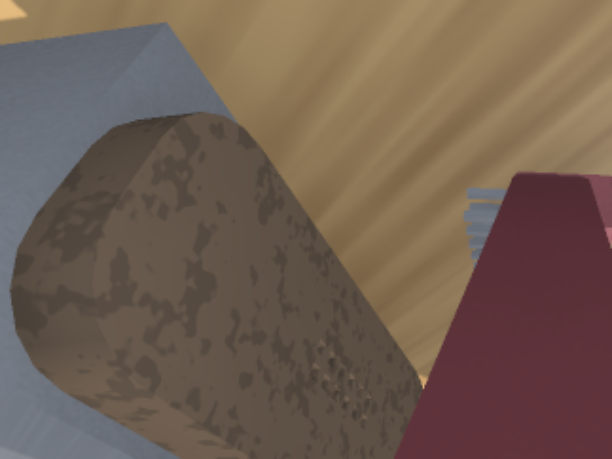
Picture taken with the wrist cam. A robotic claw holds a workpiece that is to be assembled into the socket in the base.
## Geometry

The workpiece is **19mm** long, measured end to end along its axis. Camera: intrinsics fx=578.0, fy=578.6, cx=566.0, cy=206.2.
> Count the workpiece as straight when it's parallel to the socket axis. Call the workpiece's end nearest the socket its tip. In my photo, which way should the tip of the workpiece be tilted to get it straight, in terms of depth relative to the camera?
Away from the camera
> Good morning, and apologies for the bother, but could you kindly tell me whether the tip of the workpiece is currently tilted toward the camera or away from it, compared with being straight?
Toward
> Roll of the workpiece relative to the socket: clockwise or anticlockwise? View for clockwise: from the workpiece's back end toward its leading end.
Anticlockwise
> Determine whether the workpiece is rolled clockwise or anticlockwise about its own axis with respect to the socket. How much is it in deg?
Anticlockwise, 9 deg
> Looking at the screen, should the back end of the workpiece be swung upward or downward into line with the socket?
upward
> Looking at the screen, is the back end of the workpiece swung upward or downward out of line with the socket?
downward
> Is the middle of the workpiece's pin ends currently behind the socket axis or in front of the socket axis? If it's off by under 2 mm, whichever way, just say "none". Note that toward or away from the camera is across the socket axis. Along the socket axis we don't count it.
In front
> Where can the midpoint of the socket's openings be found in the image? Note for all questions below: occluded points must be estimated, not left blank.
(344, 387)
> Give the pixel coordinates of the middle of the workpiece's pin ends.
(471, 238)
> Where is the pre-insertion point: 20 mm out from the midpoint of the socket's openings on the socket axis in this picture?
(474, 376)
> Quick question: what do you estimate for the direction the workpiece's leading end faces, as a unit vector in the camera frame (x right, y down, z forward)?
[-1.00, -0.04, -0.03]
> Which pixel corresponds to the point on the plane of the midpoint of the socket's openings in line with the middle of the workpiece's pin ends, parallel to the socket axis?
(319, 253)
